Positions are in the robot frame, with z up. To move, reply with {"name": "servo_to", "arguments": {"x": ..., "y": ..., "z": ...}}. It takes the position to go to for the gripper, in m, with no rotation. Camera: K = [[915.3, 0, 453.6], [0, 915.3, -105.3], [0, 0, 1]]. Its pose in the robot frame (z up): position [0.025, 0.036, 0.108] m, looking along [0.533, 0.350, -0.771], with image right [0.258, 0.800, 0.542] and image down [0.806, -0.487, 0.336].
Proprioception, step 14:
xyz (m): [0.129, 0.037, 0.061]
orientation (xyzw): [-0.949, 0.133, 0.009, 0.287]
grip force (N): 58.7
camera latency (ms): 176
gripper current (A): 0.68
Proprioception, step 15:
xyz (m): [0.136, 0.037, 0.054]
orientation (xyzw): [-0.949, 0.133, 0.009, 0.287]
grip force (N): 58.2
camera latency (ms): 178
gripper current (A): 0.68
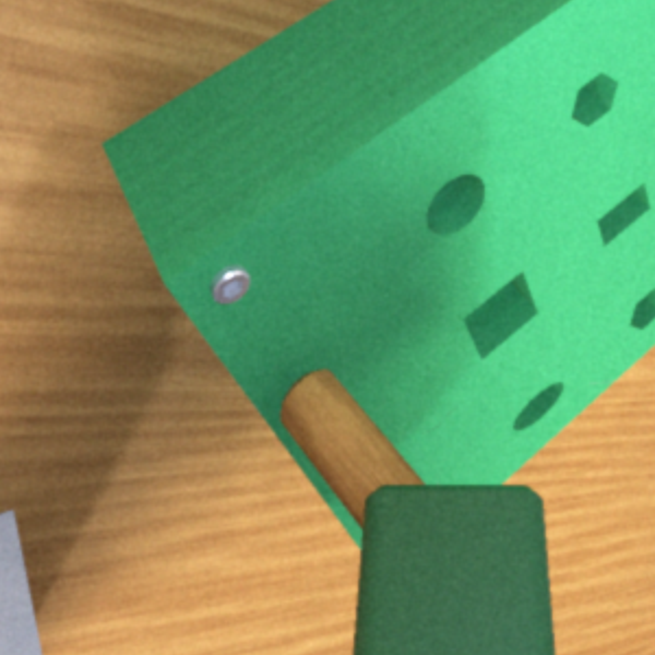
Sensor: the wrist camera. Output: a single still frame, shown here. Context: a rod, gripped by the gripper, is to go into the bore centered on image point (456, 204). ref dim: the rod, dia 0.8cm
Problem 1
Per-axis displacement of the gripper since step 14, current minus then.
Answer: [0.007, 0.000, -0.007]

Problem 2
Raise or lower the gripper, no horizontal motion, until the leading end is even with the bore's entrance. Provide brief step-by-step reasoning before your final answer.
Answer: Now at [0.136, 0.037, 0.054]
Move by [0.000, 0.000, -0.002]
x: 0.136 + 0.000 = 0.136
y: 0.037 + 0.000 = 0.037
z: 0.054 - 0.002 = 0.052
Answer: {"name": "servo_to", "arguments": {"x": 0.136, "y": 0.037, "z": 0.052}}

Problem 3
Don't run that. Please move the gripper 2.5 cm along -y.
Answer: {"name": "servo_to", "arguments": {"x": 0.136, "y": 0.012, "z": 0.054}}
